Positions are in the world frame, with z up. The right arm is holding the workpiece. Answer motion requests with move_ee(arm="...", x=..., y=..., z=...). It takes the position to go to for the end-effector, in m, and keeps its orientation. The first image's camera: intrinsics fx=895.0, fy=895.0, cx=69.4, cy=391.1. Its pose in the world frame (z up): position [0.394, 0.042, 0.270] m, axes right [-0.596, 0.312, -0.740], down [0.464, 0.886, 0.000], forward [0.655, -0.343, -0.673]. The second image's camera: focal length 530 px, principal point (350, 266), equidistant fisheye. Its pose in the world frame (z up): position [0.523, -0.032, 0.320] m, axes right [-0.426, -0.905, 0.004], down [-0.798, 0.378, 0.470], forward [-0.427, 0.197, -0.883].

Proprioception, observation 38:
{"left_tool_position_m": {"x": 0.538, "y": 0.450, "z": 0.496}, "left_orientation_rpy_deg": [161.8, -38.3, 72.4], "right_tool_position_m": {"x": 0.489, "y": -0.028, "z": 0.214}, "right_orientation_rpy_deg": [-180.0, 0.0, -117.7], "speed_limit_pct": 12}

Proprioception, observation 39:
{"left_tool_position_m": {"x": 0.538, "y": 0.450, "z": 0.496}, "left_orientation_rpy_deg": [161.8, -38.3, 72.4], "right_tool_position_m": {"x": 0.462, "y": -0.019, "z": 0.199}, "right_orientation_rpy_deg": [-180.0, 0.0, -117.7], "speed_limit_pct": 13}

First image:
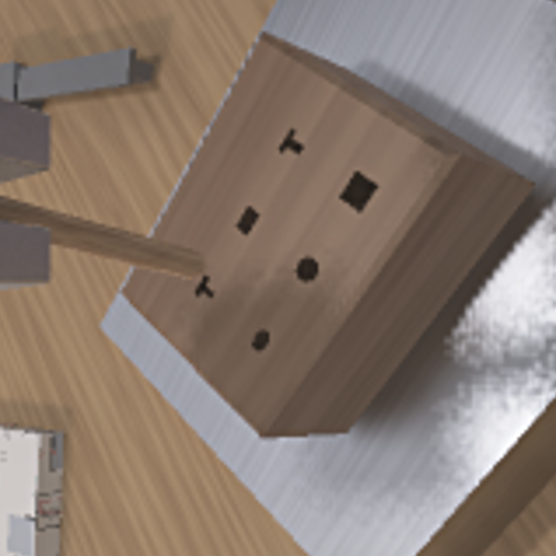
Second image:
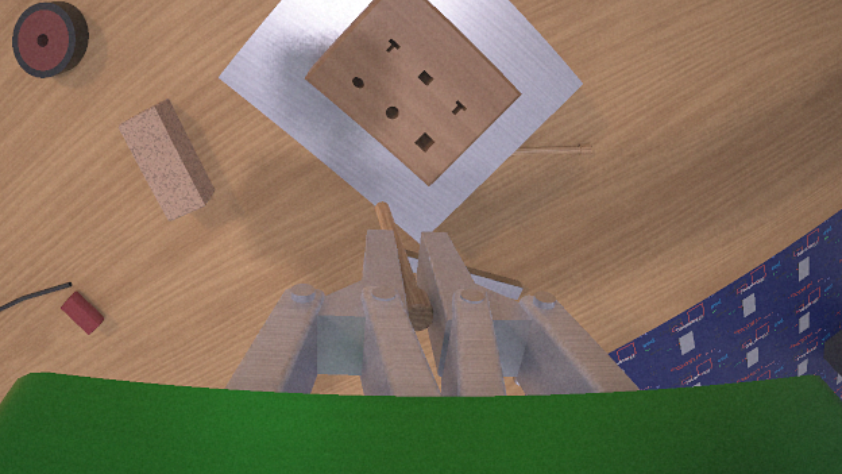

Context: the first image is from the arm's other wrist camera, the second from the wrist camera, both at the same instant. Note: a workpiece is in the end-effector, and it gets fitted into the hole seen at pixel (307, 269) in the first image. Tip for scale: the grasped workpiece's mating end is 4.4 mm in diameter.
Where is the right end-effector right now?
{"x": 0.462, "y": -0.019, "z": 0.199}
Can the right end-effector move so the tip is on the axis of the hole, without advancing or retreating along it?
move_ee(arm="right", x=0.475, y=-0.034, z=0.199)
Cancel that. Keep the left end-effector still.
move_ee(arm="left", x=0.538, y=0.450, z=0.496)
